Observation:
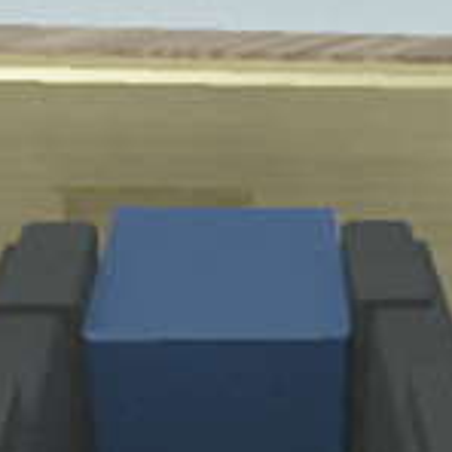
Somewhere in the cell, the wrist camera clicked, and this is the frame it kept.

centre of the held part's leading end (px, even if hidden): (227, 272)
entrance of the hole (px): (160, 261)
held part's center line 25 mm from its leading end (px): (220, 399)
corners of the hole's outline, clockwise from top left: (59, 200), (253, 201), (254, 318), (70, 320)
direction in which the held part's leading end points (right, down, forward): [-0.12, -0.47, 0.87]
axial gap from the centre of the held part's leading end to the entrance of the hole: 2.08 cm
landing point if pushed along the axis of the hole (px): (227, 196)
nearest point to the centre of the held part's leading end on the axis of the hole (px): (151, 345)

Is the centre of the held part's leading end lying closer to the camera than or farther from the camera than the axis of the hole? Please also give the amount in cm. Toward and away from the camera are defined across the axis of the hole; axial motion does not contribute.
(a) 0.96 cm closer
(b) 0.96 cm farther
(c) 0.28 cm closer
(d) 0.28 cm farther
a

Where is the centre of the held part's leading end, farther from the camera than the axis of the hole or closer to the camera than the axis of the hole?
closer

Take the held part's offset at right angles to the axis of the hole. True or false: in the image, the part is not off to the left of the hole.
True

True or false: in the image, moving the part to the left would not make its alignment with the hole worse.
True

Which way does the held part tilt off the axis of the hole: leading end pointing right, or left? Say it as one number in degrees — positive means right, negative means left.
1.3

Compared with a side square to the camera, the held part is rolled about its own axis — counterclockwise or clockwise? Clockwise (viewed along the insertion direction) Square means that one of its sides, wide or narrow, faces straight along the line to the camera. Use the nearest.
counterclockwise
